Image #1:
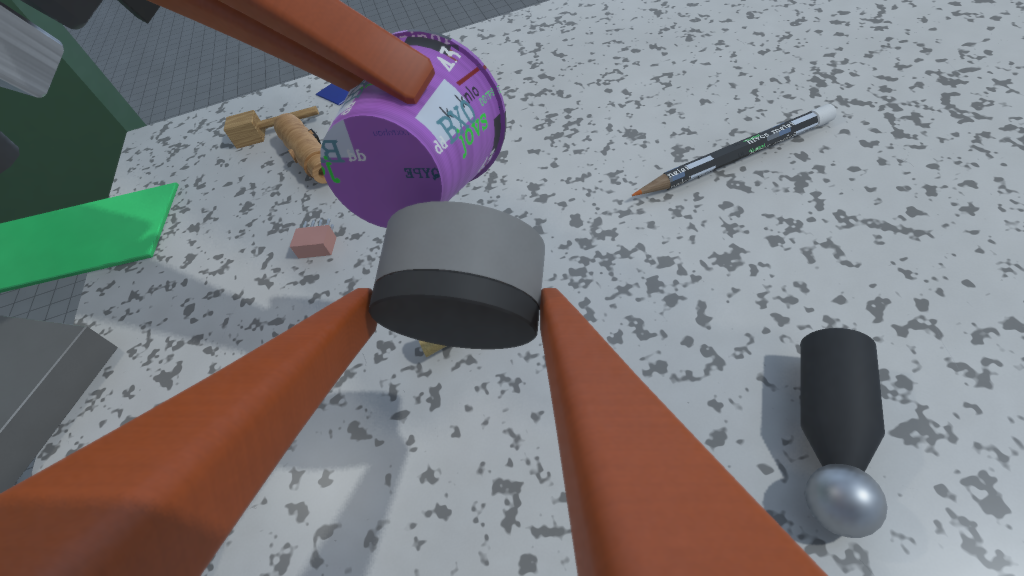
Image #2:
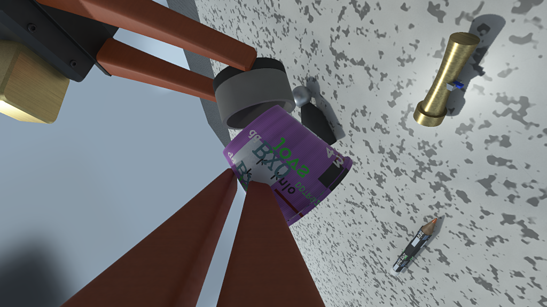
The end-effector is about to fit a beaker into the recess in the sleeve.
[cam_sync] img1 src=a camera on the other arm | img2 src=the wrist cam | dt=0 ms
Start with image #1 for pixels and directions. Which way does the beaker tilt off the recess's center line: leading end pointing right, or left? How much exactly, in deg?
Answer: 12 degrees left
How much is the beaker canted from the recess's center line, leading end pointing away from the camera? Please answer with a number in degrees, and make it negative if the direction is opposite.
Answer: -24
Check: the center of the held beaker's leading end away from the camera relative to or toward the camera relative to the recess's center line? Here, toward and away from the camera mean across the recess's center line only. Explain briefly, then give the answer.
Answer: Image #1: leading end at [380, 177], recess at [466, 242]
Image #2: leading end at [251, 129], recess at [259, 115]
Let g be the gap along the axis, d the offset away from image #1's camera, and s the offset to the right in image #1
s ≈ -26.9 mm
In image #1 it looks 14.4 mm out along the axis: 0.9 g - 0.43 d - 0.04 s = 14.4
In image #2 it looks -5.8 mm across the axis (right is positive): 0.98 d + 0.18 s = -5.8
Solving: g = 14.3 mm, d = -1.0 mm
Final answer: toward
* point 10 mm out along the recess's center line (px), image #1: [471, 212]
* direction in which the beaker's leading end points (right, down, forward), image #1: [-0.20, 0.66, -0.72]
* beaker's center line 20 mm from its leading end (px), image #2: [277, 160]
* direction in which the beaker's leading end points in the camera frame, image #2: [-0.65, -0.76, 0.01]
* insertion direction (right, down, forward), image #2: [-0.27, -0.95, 0.17]
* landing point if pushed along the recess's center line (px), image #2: [243, 103]
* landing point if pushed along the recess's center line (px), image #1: [370, 221]
